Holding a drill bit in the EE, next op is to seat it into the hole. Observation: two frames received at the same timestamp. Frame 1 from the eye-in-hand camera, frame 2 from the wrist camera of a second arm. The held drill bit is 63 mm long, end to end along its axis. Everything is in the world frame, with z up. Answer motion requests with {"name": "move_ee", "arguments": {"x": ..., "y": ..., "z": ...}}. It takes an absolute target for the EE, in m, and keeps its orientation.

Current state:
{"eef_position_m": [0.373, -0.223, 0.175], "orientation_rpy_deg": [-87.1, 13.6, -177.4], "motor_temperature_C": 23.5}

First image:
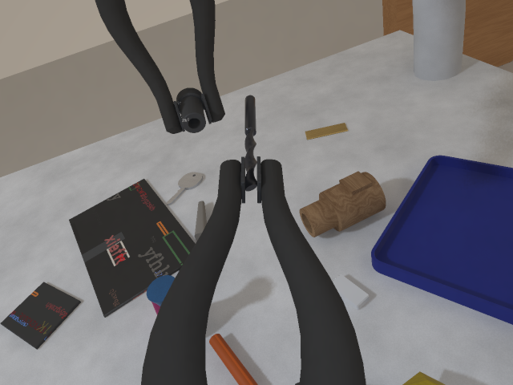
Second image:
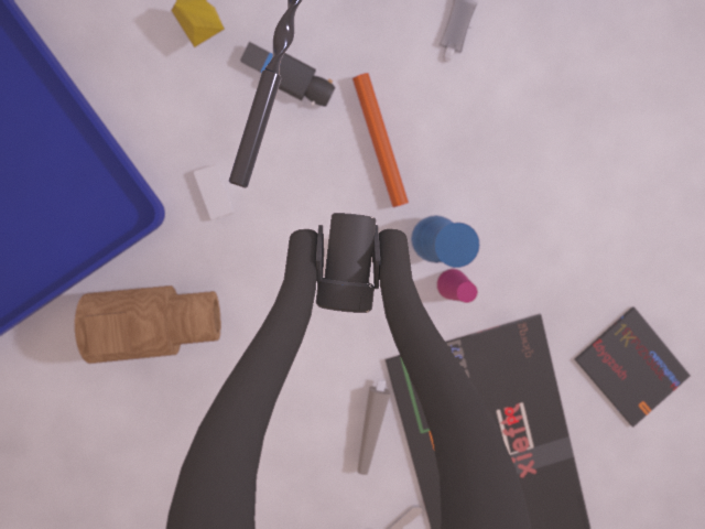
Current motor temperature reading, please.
23.5 C
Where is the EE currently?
[0.373, -0.223, 0.175]
